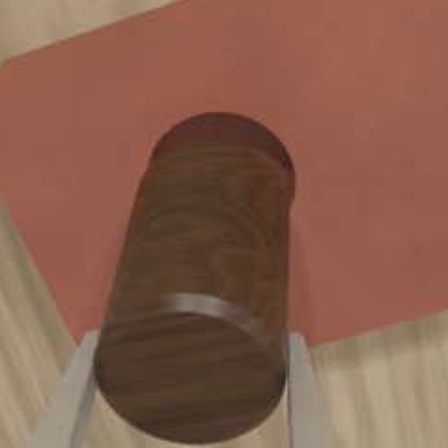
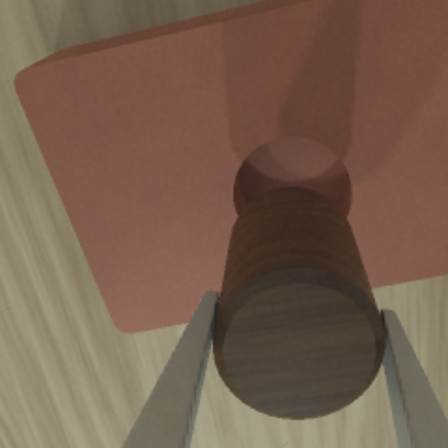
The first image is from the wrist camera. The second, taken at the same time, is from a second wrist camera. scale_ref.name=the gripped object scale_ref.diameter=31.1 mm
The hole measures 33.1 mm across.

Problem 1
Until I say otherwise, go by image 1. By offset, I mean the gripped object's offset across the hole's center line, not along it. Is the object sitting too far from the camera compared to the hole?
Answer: No
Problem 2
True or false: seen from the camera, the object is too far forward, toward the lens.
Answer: True
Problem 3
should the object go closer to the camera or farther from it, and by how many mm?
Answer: farther from the camera, 5 mm
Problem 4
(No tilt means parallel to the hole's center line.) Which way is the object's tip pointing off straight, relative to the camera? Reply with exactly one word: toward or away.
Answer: toward
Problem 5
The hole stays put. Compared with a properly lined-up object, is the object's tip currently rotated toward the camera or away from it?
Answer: The tip is rotated 4.8° toward the camera.
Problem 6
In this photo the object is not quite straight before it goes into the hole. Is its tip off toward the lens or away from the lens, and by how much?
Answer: Toward the lens, 4.8°
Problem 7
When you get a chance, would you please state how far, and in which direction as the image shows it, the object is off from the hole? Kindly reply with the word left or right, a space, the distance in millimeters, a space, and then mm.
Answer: left 1 mm
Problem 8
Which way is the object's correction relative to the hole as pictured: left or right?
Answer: Right
